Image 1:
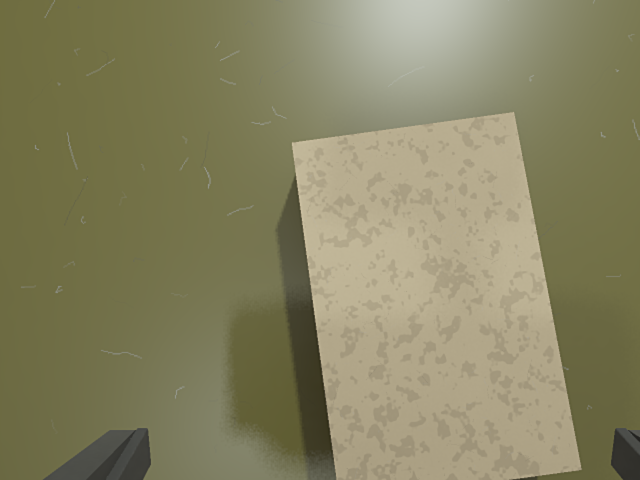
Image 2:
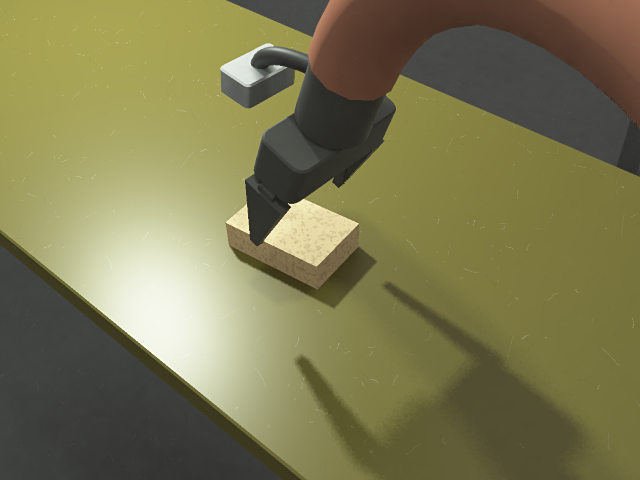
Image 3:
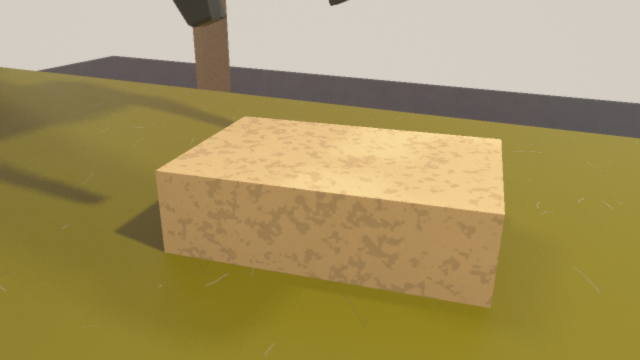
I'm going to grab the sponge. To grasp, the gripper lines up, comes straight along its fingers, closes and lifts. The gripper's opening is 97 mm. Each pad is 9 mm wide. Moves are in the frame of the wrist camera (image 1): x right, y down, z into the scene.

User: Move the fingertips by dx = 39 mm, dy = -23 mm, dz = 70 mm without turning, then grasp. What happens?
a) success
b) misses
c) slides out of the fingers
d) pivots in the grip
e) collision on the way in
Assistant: e

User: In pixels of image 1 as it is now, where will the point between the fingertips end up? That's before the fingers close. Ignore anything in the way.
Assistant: (470, 299)

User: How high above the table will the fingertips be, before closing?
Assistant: 9 mm

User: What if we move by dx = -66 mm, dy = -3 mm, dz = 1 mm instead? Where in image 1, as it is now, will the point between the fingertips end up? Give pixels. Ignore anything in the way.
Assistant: (69, 427)

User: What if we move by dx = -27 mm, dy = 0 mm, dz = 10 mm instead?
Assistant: (258, 428)

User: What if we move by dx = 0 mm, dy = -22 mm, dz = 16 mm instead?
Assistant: (371, 327)

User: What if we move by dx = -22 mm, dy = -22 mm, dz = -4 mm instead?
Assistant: (273, 346)

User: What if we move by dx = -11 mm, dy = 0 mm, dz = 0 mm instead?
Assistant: (325, 446)

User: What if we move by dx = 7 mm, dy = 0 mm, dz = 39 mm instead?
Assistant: (389, 393)

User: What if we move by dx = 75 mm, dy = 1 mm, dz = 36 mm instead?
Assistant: (636, 399)
